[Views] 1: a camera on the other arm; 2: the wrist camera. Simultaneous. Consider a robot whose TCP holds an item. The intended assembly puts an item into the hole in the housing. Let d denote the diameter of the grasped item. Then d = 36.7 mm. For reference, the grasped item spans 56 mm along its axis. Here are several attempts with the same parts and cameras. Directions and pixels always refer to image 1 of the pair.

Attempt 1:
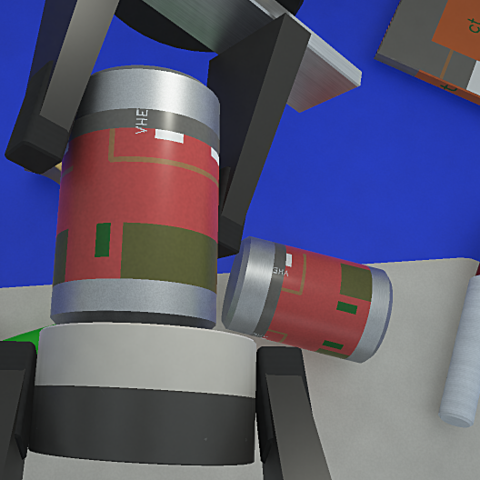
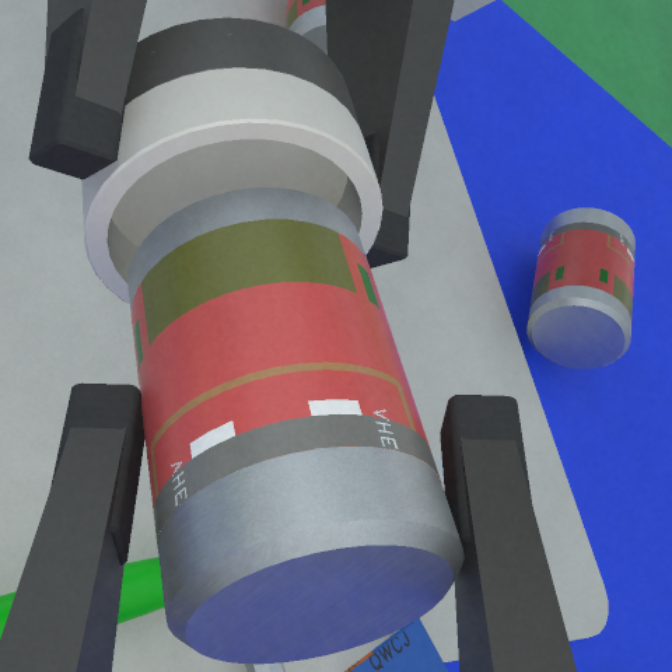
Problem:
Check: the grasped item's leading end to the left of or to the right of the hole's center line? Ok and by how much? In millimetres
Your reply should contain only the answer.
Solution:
left, 3.4 mm

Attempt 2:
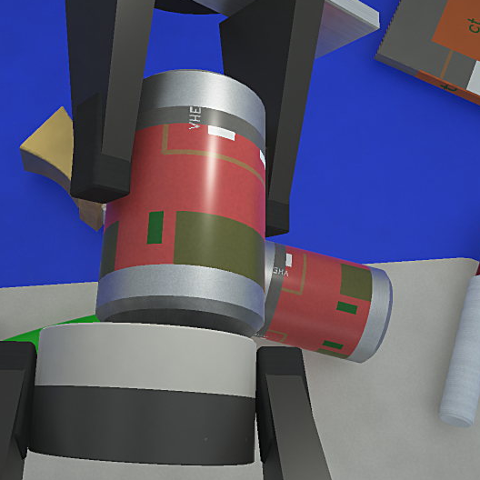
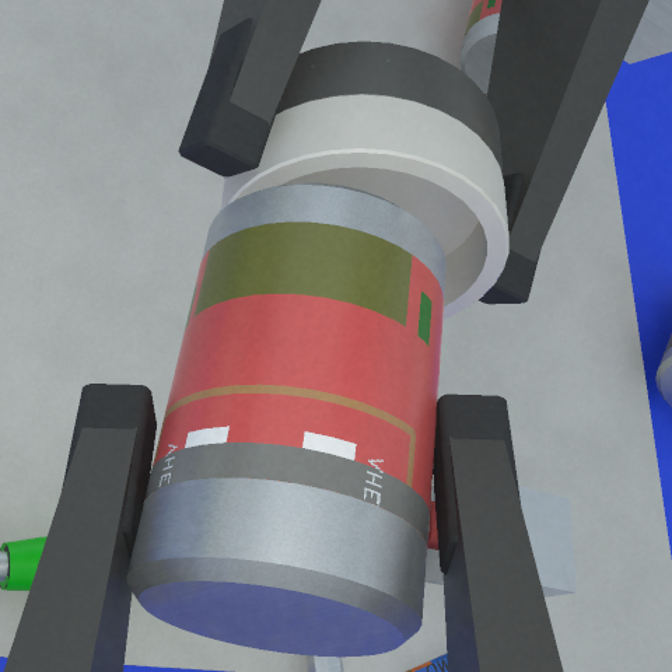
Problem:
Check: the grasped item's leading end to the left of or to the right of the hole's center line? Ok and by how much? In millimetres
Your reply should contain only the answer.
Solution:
right, 6.5 mm

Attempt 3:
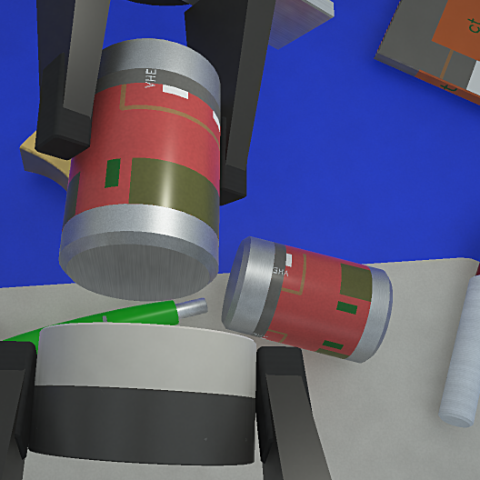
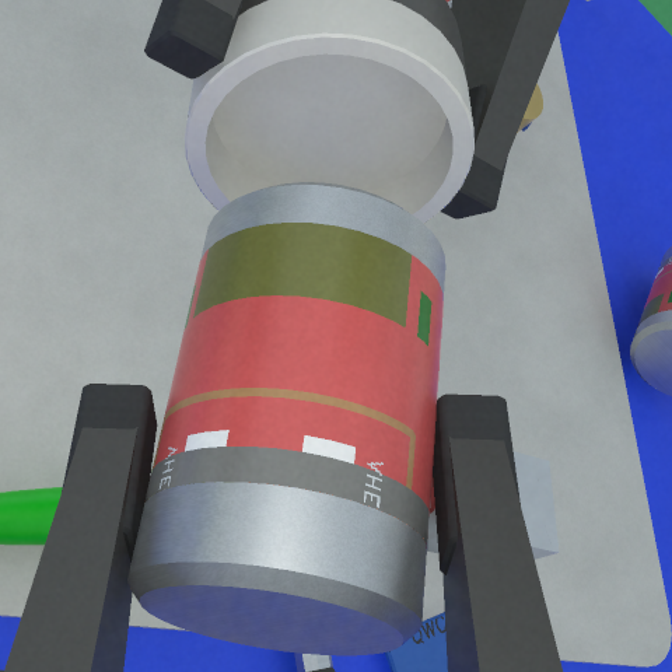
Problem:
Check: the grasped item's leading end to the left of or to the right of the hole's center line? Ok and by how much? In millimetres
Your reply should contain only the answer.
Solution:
left, 3.1 mm

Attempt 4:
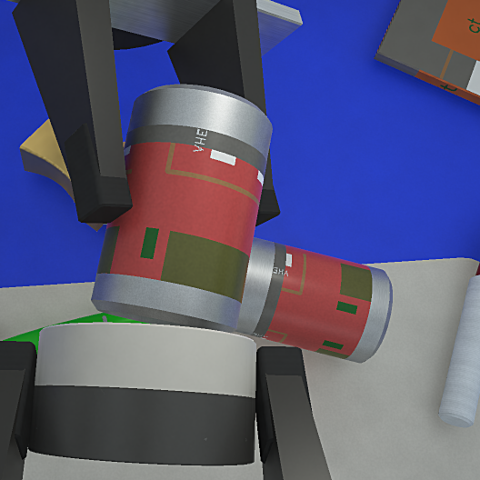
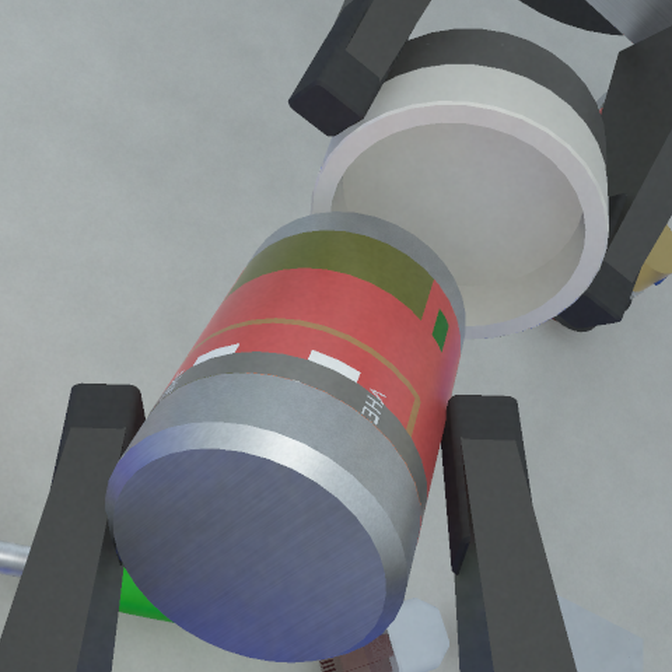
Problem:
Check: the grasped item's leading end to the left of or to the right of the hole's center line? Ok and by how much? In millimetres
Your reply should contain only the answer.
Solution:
right, 2.9 mm

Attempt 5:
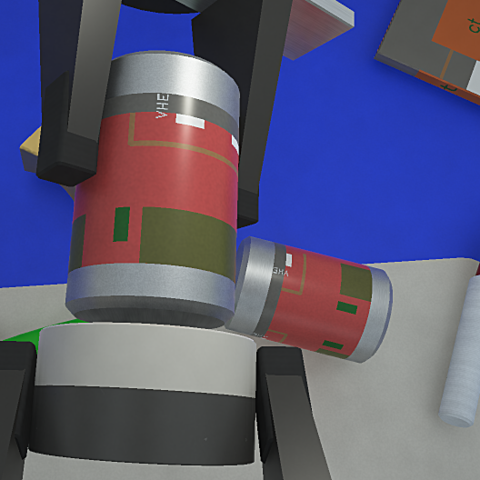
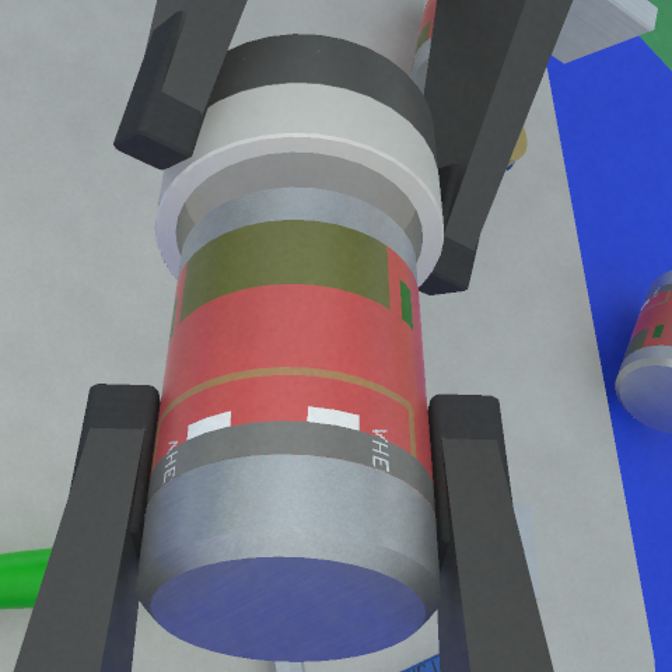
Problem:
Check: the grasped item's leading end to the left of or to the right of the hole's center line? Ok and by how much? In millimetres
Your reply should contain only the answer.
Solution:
0.0 mm
